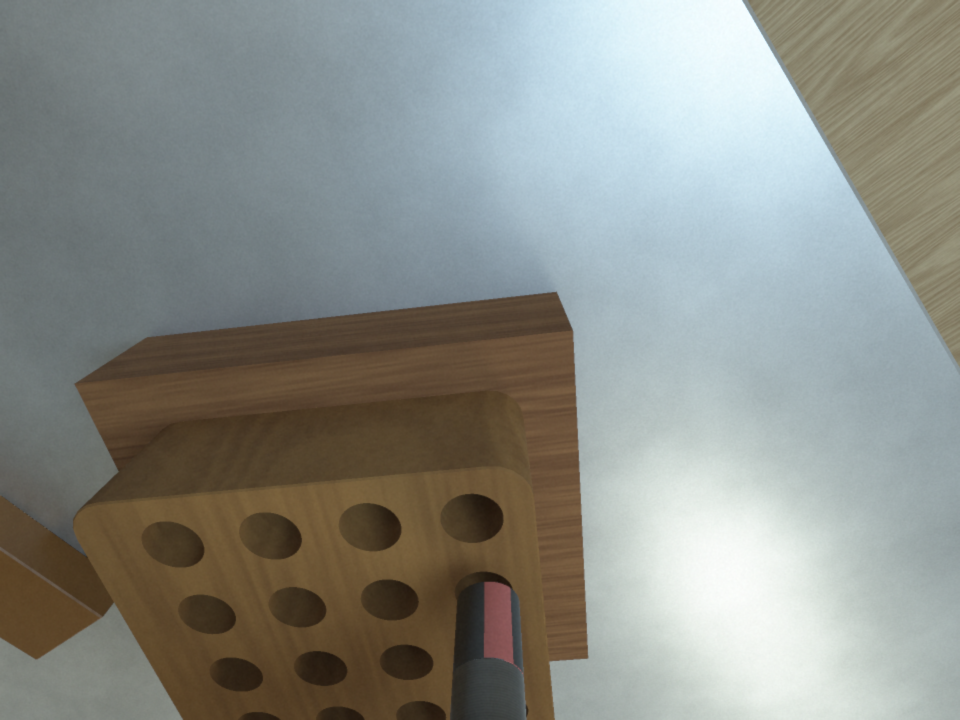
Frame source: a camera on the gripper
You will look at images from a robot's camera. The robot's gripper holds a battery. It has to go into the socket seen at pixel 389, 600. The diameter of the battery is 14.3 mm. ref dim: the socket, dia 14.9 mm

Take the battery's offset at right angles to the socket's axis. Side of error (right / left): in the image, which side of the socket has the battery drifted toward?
Right

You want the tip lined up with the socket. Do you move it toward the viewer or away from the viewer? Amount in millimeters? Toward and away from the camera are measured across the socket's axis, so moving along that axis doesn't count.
away, 14.3 mm

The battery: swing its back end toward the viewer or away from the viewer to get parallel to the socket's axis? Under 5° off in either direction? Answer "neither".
neither

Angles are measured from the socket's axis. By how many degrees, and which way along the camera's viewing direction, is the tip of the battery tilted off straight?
4° toward the camera

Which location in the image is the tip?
(488, 601)

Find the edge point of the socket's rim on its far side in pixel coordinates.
(388, 620)

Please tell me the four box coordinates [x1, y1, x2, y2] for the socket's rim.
[360, 579, 418, 620]

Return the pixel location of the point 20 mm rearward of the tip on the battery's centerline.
(488, 691)

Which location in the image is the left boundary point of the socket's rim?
(360, 598)

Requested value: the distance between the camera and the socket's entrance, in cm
14.8 cm

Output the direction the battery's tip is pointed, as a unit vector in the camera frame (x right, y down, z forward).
[0.01, -0.48, 0.88]

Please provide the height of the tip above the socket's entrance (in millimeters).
9.9 mm

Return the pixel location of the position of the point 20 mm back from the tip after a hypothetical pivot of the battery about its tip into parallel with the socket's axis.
(488, 688)

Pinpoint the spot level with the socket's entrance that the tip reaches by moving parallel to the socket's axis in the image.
(487, 567)
